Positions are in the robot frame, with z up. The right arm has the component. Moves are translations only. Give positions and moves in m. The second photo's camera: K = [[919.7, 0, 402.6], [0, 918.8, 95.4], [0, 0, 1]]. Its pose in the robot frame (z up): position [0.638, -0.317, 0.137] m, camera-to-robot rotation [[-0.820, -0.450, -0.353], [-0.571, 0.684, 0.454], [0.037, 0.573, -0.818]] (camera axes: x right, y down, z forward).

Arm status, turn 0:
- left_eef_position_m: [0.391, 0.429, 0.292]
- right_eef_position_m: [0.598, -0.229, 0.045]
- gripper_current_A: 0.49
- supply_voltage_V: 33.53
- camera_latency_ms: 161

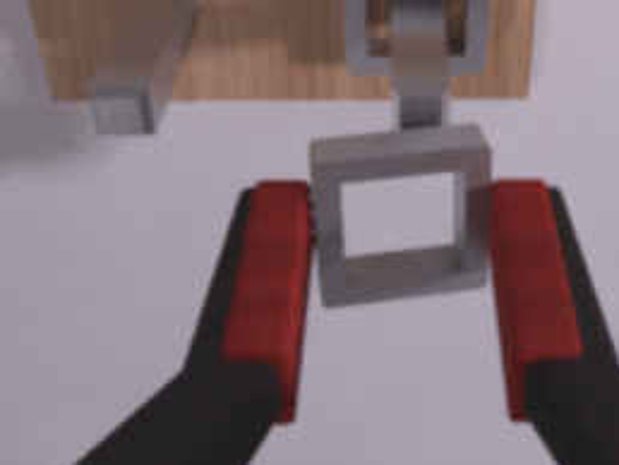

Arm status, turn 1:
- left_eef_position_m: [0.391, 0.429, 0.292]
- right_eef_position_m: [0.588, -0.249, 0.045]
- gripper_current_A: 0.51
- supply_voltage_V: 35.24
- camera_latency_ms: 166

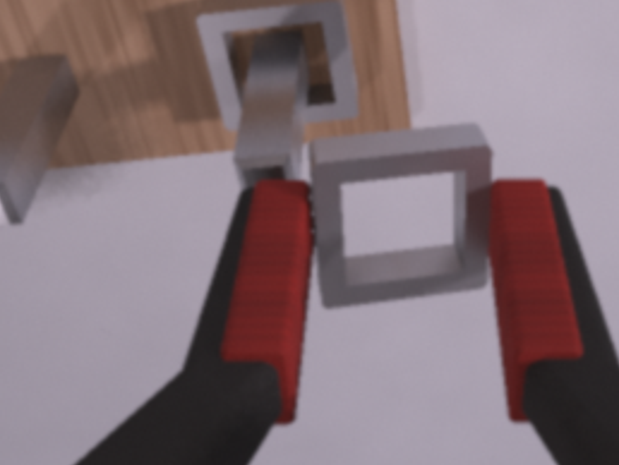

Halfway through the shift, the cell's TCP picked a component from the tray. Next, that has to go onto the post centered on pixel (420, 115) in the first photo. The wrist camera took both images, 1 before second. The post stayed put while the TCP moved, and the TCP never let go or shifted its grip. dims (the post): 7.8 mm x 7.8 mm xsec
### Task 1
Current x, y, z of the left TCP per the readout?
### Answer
[0.391, 0.429, 0.292]
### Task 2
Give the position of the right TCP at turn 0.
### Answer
[0.598, -0.229, 0.045]
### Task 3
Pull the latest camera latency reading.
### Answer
166 ms
